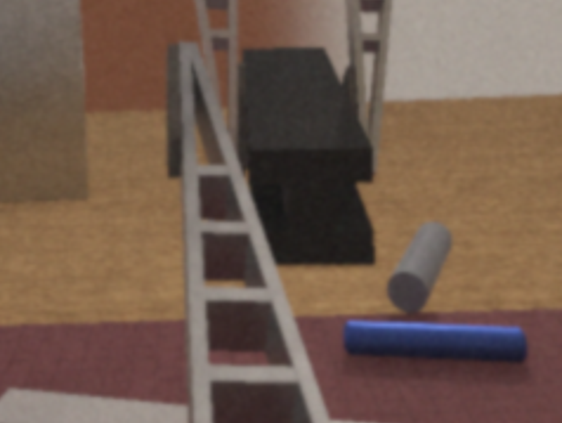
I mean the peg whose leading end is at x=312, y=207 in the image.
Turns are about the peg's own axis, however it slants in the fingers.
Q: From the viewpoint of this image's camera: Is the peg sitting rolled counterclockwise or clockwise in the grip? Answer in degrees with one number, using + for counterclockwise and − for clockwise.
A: +3
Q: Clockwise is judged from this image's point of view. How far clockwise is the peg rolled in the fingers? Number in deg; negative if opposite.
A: -3
